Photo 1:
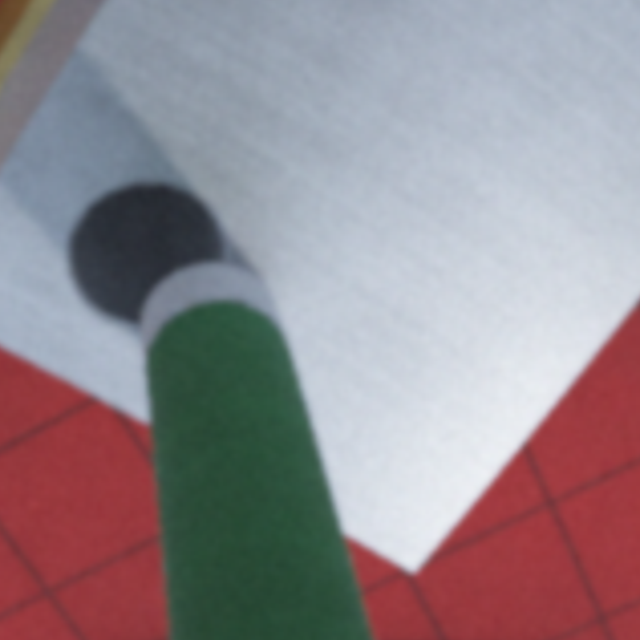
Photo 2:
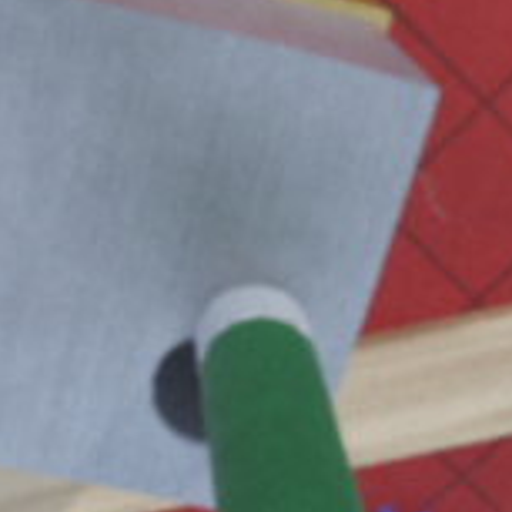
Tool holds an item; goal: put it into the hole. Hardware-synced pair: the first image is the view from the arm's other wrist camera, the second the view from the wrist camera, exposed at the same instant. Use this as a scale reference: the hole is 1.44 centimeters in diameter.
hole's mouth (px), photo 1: (148, 257)
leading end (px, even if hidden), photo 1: (210, 324)
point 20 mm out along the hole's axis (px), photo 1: (159, 345)
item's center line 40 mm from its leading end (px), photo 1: (253, 546)
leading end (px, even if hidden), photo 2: (252, 334)
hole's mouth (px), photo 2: (211, 391)
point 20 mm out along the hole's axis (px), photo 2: (221, 477)
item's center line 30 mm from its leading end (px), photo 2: (278, 463)
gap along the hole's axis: 0.1 mm
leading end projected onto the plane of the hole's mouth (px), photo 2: (252, 334)
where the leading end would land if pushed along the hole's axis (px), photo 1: (210, 323)
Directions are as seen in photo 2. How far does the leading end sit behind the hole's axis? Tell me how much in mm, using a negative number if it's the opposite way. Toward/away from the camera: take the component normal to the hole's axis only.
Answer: -6.8
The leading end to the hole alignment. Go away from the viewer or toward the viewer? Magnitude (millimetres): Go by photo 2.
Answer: away, 6.8 mm
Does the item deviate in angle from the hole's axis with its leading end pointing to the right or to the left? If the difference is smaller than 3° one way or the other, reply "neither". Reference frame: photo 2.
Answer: neither
